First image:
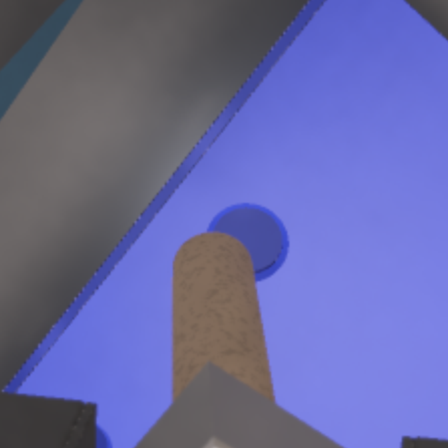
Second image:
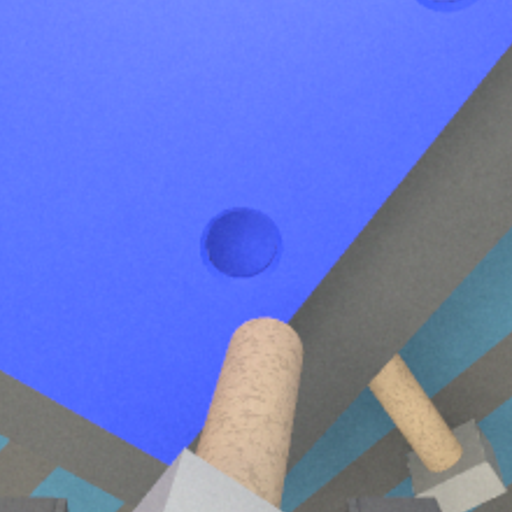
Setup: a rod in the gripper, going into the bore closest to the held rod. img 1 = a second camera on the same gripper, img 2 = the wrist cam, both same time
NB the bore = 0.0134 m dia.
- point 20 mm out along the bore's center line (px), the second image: (238, 293)
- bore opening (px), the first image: (247, 243)
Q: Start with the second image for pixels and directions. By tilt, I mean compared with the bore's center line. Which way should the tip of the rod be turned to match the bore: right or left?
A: Left
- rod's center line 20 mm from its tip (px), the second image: (252, 411)
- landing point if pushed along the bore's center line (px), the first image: (222, 210)
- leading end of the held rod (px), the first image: (212, 269)
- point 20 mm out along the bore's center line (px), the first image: (243, 284)
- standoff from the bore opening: 30 mm
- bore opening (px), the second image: (241, 247)
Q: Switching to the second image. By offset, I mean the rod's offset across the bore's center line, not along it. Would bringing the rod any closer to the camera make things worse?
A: No
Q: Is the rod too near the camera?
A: No
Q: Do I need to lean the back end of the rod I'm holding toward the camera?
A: No.
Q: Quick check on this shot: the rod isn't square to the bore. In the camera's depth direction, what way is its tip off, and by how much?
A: Away from the camera, 2°
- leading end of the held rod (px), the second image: (265, 352)
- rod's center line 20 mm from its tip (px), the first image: (217, 328)
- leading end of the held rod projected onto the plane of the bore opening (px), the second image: (266, 278)
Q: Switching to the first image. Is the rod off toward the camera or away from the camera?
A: toward the camera
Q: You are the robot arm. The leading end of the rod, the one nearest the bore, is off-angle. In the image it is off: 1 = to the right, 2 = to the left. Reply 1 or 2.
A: 2
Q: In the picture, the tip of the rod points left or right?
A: left
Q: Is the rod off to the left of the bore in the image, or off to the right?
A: It's off to the left.
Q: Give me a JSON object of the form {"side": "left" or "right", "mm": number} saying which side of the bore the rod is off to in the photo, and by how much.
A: {"side": "left", "mm": 5}
